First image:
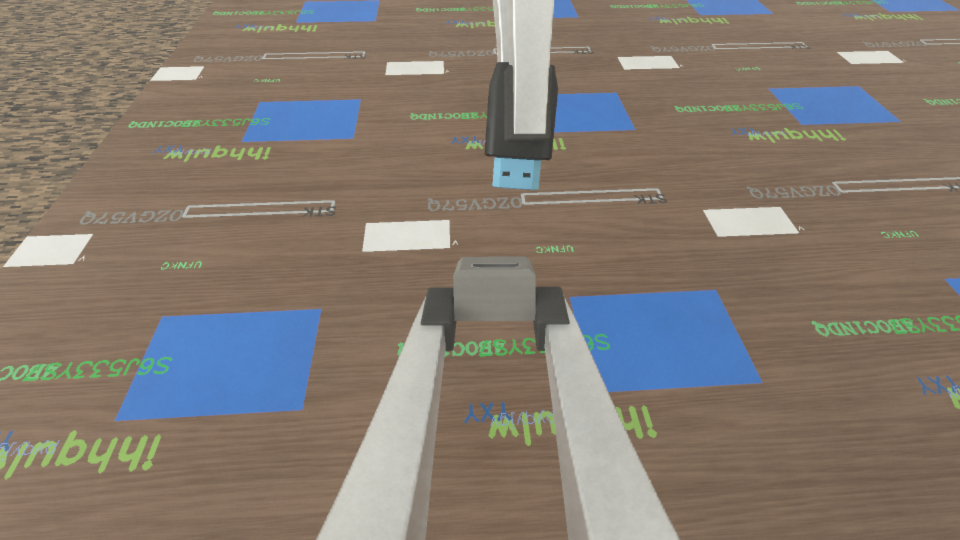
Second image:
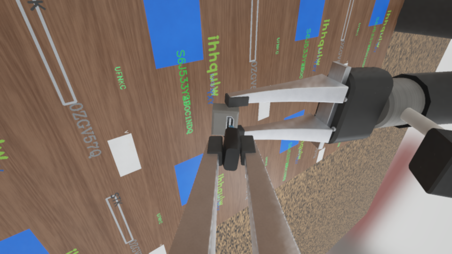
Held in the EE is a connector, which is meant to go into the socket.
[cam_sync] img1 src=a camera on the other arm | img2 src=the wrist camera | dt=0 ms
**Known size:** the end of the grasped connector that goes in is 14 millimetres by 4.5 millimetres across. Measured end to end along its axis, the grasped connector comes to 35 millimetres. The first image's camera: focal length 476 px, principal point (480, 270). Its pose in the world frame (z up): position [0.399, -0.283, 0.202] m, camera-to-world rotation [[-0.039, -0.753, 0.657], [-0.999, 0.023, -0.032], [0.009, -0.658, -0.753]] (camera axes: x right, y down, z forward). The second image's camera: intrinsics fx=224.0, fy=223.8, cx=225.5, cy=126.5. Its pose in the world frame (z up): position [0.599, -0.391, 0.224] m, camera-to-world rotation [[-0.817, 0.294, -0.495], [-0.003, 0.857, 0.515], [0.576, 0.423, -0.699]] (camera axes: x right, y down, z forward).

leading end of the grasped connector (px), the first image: (515, 188)
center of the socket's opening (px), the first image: (495, 265)
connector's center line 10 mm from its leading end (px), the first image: (518, 154)
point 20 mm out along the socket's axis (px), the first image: (495, 202)
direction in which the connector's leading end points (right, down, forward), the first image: [-0.07, 0.97, 0.23]
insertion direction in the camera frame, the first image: [0.02, 0.97, 0.23]
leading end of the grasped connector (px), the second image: (230, 133)
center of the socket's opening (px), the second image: (229, 124)
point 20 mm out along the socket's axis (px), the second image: (230, 137)
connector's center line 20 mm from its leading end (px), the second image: (231, 147)
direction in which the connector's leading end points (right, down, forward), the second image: [0.00, -0.44, 0.90]
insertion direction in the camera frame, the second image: [0.01, -0.52, 0.86]
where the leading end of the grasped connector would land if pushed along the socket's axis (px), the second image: (230, 118)
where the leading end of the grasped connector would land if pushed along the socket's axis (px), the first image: (515, 265)
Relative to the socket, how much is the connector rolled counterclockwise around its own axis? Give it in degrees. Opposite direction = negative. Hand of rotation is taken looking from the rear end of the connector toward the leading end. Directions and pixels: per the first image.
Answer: -4
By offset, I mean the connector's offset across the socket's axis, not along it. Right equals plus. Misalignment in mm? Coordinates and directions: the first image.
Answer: 6 mm
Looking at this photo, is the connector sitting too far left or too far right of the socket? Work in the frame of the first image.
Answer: It's sitting too far right.
